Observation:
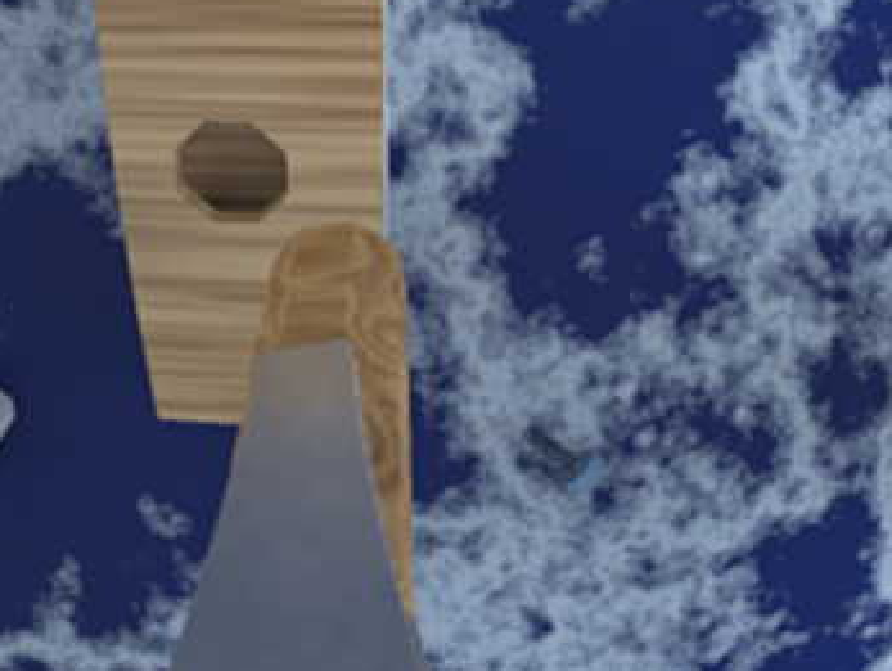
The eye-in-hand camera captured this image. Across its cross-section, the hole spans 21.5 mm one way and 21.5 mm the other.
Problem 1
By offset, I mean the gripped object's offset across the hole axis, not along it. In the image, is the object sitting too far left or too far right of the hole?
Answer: Right

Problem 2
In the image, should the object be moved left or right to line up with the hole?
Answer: Left

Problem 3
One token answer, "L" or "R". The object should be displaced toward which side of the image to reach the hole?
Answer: L
